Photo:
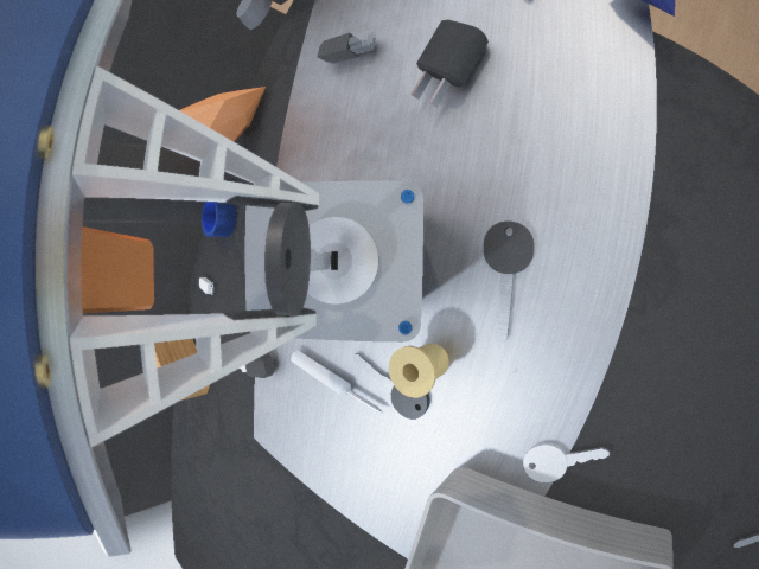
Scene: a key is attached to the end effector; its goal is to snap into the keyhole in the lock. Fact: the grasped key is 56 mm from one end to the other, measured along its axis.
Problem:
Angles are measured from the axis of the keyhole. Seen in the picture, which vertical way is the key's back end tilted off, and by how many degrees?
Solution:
Up, 2°
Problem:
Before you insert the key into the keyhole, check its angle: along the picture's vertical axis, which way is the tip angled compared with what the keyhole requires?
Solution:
Down
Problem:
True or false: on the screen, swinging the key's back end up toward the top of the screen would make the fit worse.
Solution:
True
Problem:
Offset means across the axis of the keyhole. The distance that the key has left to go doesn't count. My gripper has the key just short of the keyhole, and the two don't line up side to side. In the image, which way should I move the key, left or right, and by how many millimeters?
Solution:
Right, 2.2 mm
